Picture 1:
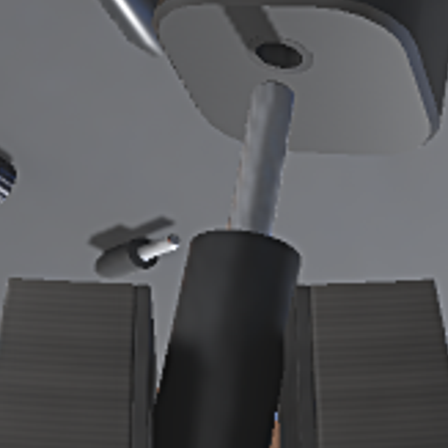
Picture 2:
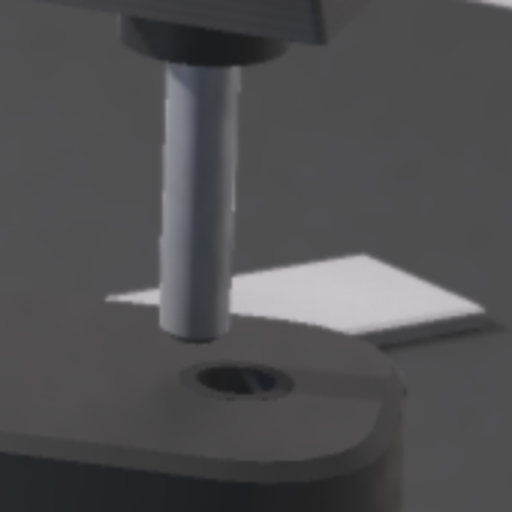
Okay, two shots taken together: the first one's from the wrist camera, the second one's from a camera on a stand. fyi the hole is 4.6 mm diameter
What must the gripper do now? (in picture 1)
Swing the grasped part's tail end 4 degrees left and 3 degrees away from the camera, pivoting on its tip. Shift the grasped part 3 mm toward the camera. Then push it straight in.
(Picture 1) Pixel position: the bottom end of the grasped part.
[274, 89]
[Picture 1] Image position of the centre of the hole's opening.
[279, 55]
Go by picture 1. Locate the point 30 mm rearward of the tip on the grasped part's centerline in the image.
[222, 376]
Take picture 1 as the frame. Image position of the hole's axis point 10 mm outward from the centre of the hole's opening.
[255, 144]
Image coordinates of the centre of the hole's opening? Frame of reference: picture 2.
[236, 380]
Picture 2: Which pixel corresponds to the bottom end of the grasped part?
[194, 333]
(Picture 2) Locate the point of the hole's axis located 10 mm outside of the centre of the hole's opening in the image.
[241, 212]
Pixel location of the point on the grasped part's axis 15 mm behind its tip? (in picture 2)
[202, 88]
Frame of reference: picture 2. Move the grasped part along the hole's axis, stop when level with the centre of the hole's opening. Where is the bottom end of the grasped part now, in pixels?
[192, 372]
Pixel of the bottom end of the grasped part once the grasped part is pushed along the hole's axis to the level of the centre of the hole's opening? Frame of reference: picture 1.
[280, 69]
